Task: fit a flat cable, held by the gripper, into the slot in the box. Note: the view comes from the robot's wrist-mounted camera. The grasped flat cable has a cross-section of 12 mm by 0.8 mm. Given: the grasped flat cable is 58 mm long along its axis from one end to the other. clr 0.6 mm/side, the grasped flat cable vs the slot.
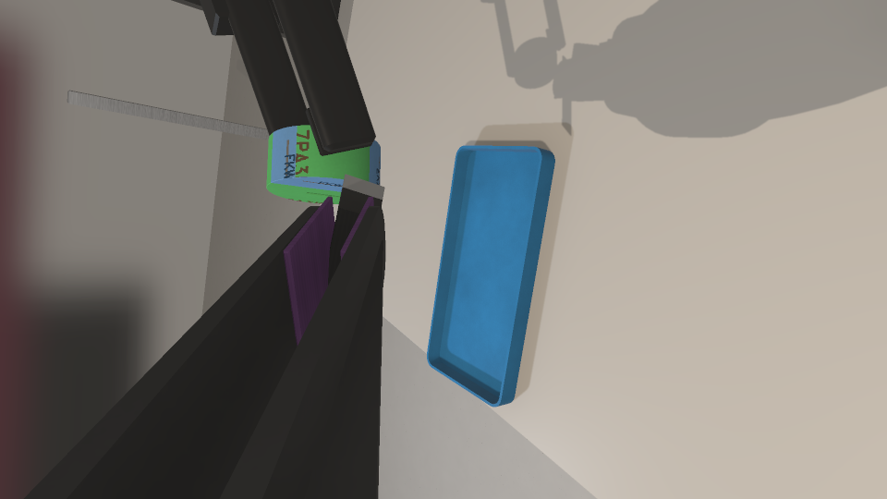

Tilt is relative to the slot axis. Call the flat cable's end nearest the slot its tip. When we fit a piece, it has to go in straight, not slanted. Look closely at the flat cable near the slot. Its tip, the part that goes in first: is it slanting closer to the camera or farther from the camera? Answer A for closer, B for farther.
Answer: B
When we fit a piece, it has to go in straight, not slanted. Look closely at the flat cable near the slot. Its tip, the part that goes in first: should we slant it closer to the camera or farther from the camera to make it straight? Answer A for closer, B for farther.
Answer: A
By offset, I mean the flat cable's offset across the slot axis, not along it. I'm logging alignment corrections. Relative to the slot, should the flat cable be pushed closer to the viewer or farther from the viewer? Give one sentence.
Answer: It should be pushed farther from the viewer.
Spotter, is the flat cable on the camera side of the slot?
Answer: Yes
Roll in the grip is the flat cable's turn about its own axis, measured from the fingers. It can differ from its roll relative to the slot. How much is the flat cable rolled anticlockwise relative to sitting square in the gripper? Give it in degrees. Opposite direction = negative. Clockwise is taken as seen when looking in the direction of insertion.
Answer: -30
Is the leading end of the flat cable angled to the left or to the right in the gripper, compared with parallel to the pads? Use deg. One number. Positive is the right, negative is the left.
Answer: +8
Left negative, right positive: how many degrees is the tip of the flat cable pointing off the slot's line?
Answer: 9°
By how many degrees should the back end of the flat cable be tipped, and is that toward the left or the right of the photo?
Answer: 9°, toward the right.
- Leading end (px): [365, 181]
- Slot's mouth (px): [326, 195]
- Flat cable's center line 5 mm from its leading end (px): [362, 197]
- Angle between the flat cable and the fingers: 53°
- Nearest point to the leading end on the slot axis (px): [326, 201]
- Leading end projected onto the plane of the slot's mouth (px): [365, 173]
